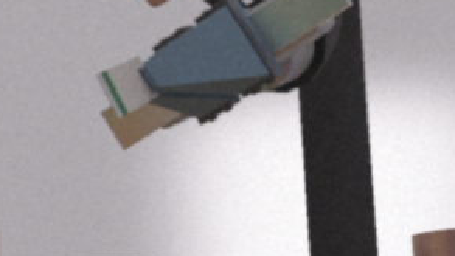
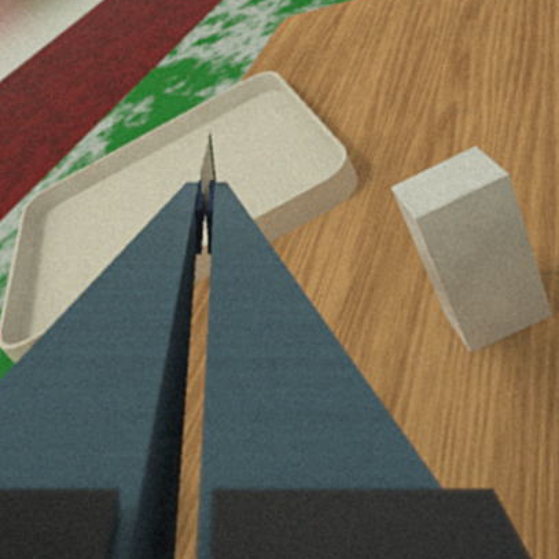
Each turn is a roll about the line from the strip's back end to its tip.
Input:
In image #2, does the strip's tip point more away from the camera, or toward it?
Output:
away
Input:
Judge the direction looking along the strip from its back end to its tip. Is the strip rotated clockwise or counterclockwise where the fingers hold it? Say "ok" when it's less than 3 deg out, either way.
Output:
counterclockwise
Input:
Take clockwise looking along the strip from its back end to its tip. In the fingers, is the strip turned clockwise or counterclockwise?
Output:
counterclockwise
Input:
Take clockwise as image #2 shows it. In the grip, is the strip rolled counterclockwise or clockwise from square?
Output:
counterclockwise
